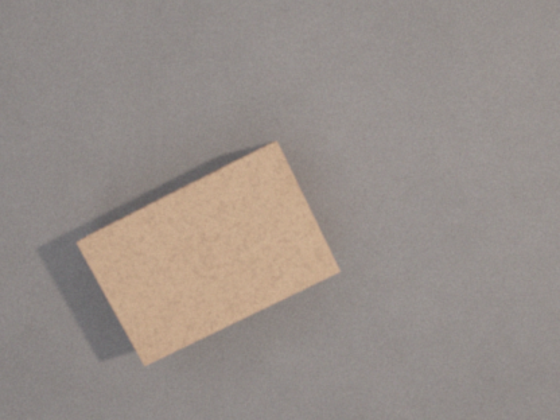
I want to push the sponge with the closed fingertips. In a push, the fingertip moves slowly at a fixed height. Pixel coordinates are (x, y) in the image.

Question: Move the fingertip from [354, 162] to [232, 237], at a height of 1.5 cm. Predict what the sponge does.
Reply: It slides along with almost no turn.
